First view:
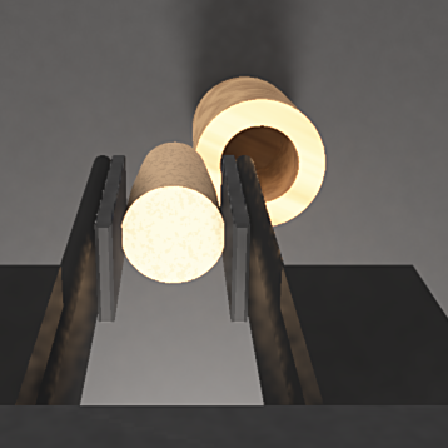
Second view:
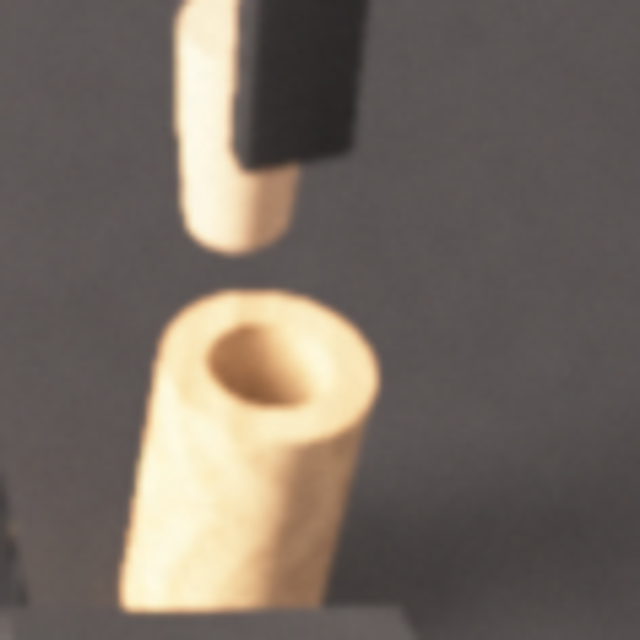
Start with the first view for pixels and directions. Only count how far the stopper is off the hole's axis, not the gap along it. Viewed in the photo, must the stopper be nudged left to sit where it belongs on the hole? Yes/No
No
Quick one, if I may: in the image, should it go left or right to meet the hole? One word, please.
right
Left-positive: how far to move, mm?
-17.3 mm
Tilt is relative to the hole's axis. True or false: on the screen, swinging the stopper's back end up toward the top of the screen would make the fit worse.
False
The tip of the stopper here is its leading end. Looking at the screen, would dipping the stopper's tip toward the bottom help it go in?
Yes
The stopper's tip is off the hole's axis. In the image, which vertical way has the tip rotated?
Up
